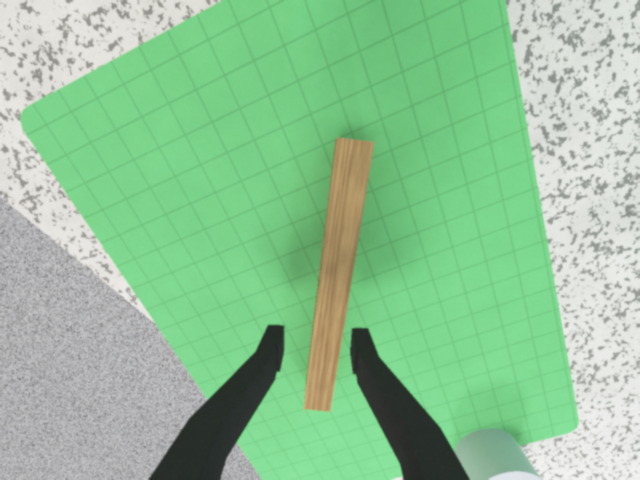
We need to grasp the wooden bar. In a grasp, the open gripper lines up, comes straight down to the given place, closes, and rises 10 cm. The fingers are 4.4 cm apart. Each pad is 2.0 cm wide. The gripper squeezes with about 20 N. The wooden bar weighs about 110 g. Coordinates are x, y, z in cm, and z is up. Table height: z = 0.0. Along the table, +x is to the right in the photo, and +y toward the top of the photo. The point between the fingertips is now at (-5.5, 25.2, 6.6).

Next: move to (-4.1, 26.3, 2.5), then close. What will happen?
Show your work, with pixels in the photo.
Open fingertips: (308, 293) and (363, 295)
Their height above the table: 2.5 cm
Way in: clear.
The fingers overlap it by 0.6 cm from their tips.
Width at the pads: 2.5 cm
Once gripped, the pads press on it head-on.
Weight: about 110 g
Center of mass: (332, 288), 0.0 cm horizontally from the middle of where it's gripped
The pads can hold that.
Answer: It's held firmly, and lifts cleanly.

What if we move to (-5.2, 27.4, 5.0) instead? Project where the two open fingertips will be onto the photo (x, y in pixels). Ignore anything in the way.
(291, 296) and (354, 298)

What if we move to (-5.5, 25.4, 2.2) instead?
(292, 300) and (345, 302)

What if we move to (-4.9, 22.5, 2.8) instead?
(298, 335) and (351, 337)

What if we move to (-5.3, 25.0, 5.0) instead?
(290, 324) and (351, 326)
